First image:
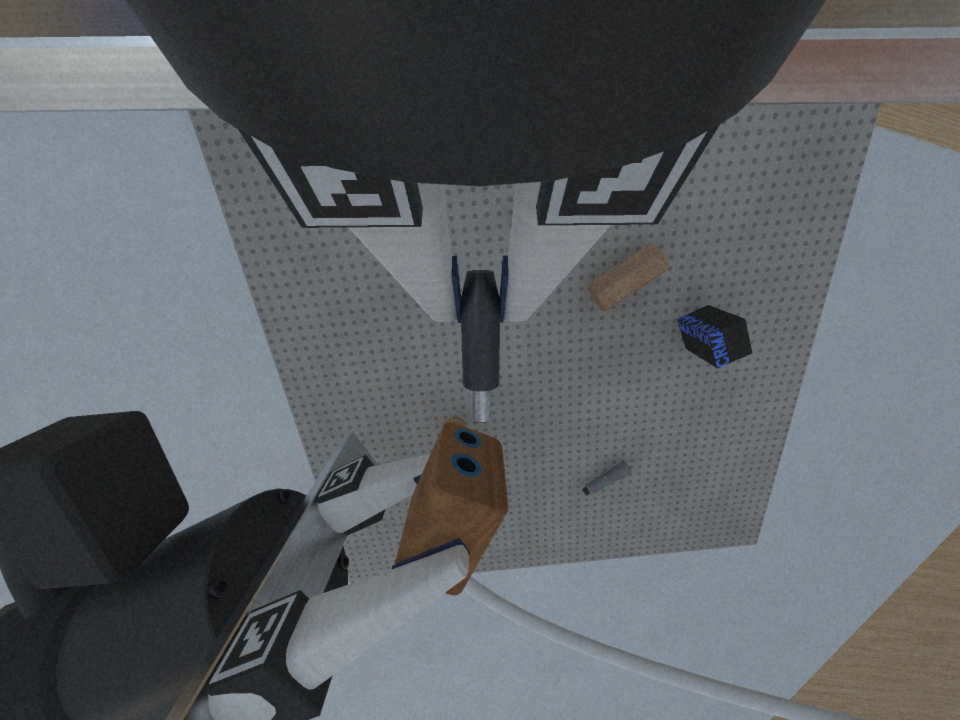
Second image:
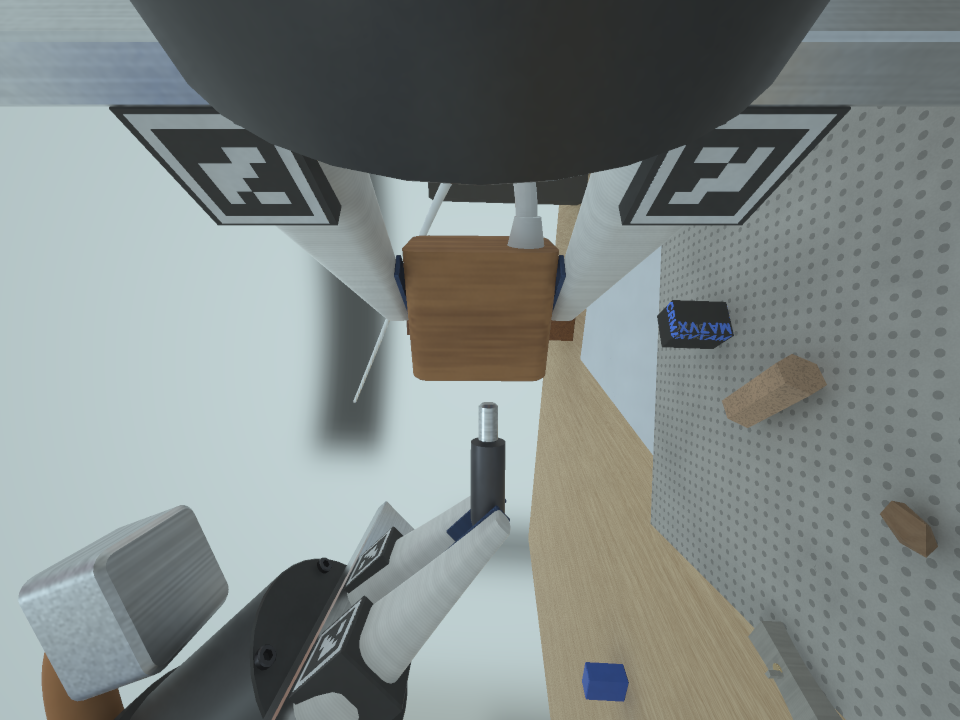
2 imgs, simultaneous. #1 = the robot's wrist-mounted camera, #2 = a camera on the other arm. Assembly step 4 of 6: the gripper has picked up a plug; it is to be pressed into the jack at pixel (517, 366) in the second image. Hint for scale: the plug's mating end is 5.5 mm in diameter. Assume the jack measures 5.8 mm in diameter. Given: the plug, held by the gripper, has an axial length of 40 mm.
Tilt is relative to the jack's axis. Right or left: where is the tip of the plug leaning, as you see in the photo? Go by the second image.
left
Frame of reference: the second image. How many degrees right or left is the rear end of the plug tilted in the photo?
2° right.
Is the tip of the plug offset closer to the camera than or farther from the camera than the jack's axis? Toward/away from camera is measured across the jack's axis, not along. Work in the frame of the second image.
closer
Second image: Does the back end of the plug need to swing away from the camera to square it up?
Yes
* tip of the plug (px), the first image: [481, 419]
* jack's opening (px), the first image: [467, 438]
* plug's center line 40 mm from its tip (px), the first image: [480, 272]
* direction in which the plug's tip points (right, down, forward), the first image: [0.01, 0.94, 0.35]
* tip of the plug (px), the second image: [488, 403]
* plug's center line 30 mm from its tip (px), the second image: [487, 506]
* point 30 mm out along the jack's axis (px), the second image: [511, 452]
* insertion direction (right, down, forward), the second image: [0.01, -0.88, -0.47]
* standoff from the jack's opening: 11.6 mm
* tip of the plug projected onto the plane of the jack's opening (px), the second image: [489, 366]
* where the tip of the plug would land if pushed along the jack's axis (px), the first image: [465, 452]
